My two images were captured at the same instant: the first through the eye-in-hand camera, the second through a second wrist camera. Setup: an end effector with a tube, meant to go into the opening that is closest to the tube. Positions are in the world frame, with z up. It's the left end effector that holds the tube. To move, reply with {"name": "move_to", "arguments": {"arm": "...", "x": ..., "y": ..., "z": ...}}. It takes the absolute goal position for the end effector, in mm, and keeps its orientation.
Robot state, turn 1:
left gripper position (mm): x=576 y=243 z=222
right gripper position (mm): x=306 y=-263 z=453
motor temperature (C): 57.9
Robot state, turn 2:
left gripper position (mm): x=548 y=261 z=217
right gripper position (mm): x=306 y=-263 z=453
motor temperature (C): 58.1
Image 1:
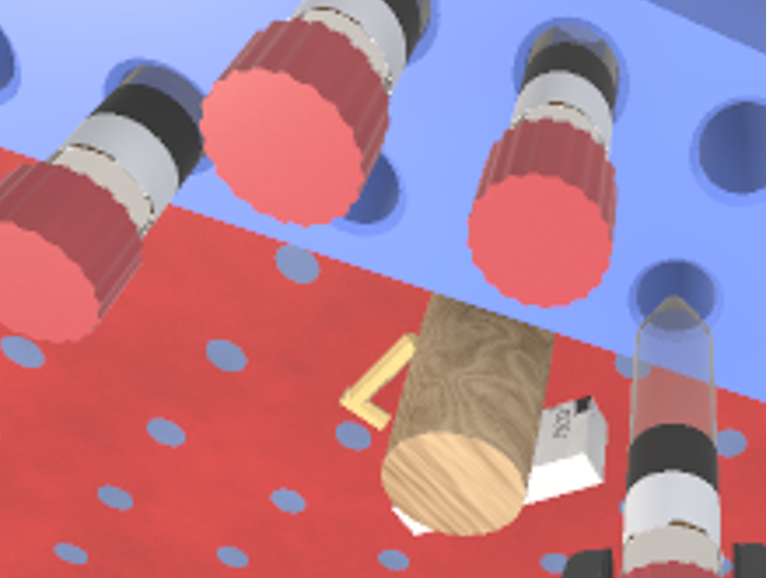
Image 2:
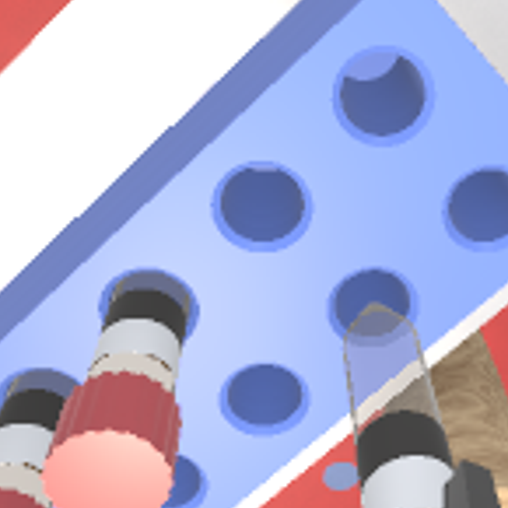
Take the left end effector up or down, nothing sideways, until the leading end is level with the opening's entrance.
{"name": "move_to", "arguments": {"arm": "left", "x": 548, "y": 261, "z": 217}}
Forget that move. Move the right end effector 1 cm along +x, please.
{"name": "move_to", "arguments": {"arm": "right", "x": 316, "y": -263, "z": 453}}
